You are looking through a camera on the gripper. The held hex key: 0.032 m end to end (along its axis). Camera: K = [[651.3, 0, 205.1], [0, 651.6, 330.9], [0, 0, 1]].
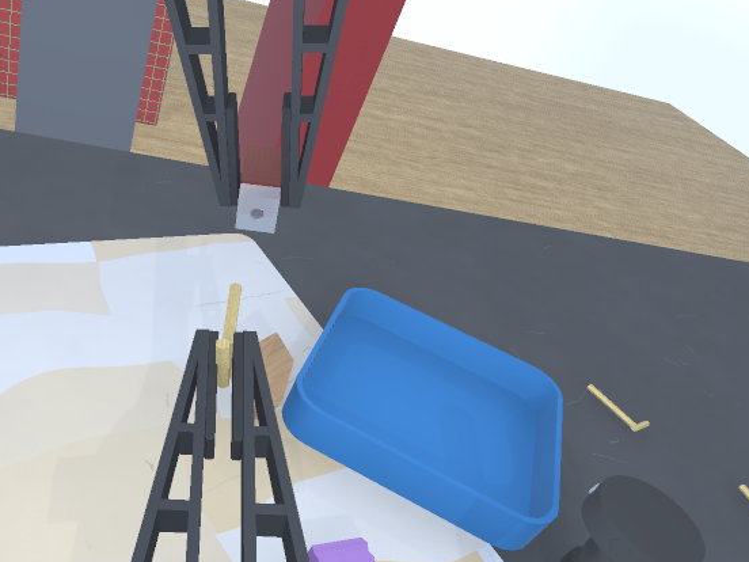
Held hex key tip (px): (235, 287)
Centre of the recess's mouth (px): (257, 214)
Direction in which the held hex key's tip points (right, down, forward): [0.13, -0.69, 0.71]
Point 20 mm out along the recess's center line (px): (250, 268)
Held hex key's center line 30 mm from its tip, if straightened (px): (222, 382)
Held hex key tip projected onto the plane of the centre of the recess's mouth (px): (241, 249)

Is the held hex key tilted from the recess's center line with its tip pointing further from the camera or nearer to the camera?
Further

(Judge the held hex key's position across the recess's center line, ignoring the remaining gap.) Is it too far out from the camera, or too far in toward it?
Too far out from the camera, 12 mm.

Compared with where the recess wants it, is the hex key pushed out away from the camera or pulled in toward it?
Pushed out

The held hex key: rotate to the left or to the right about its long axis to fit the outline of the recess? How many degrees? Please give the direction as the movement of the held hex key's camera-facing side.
Unclear from this view: probably between 23° left and 8° right. A closer look or another angle would help.

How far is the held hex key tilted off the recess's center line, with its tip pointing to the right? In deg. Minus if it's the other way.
0
